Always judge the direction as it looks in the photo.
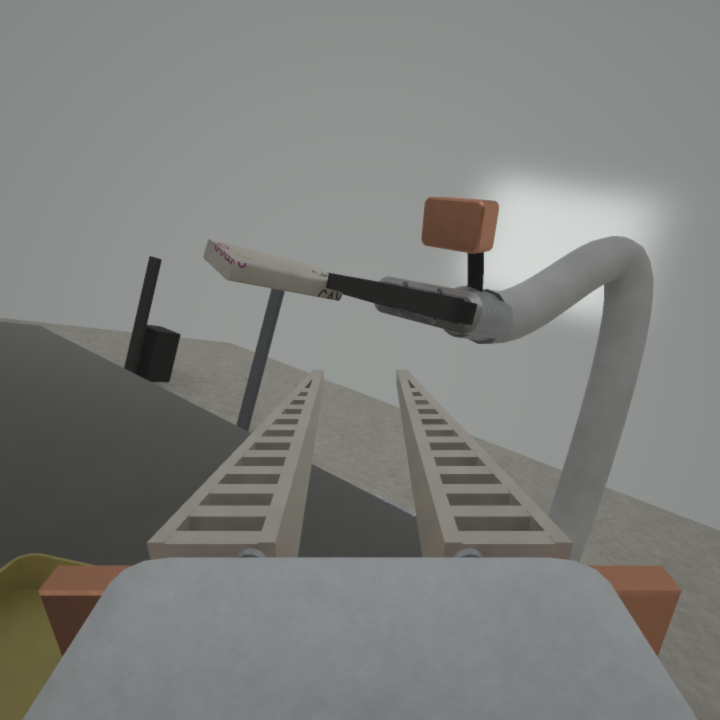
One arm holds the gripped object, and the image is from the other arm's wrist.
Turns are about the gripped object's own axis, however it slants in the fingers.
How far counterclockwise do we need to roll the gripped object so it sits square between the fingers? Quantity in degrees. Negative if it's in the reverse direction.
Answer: 16
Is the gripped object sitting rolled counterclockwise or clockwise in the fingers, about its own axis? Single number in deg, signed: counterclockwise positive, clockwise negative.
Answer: -16
